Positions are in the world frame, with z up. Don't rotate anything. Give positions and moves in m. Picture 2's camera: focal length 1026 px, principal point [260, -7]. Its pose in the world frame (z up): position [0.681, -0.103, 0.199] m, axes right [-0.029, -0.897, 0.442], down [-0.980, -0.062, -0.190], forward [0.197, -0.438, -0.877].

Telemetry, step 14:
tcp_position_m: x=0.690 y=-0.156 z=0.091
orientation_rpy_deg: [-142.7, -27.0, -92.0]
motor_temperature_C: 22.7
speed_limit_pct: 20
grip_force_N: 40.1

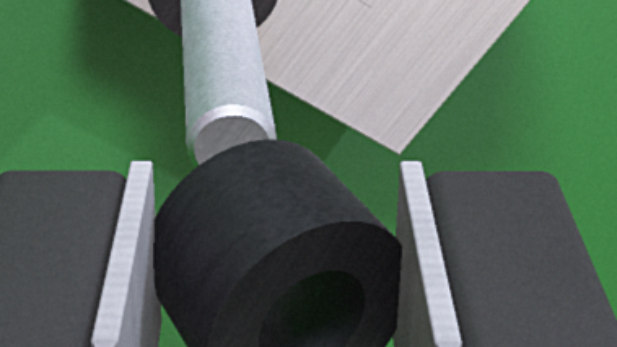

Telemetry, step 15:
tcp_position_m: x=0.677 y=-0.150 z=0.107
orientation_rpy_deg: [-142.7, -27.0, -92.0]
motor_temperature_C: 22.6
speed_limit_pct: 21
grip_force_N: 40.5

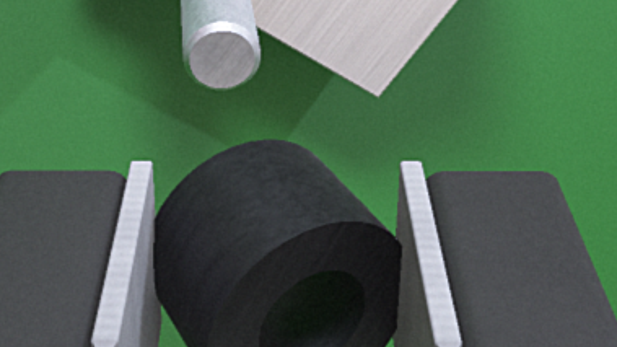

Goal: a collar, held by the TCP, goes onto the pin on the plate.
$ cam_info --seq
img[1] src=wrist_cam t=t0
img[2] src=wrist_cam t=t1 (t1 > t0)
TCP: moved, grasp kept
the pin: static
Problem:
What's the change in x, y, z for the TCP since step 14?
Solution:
x=-0.013 y=0.006 z=0.016
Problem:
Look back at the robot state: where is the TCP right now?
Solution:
x=0.677 y=-0.150 z=0.107
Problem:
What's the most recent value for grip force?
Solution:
40.5 N
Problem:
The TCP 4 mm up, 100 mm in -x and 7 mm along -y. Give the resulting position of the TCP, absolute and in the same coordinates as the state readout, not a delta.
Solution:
x=0.577 y=-0.157 z=0.111
